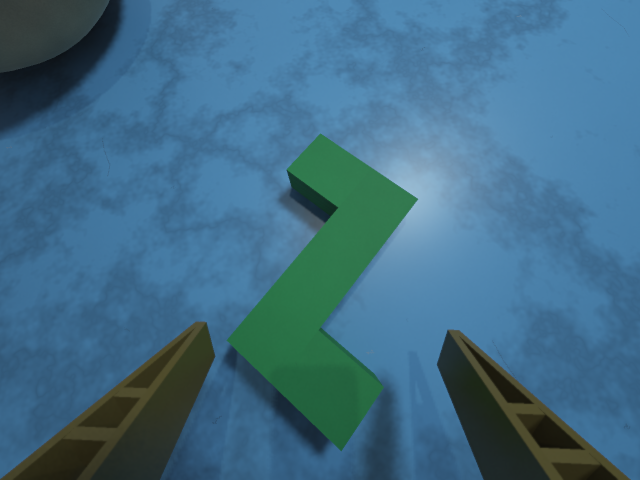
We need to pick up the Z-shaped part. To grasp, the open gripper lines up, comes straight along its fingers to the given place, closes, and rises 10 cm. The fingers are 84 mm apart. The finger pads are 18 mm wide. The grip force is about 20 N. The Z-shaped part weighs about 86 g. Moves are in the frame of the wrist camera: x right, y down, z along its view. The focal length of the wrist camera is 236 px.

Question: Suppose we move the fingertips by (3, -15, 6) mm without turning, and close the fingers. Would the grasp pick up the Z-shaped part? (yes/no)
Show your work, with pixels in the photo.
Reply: Open fingertips: (225, 295) and (440, 301)
Their height above the table: 33 mm
Way in: clear.
Between the pads: nothing. They close 11 mm short of it.
Answer: no
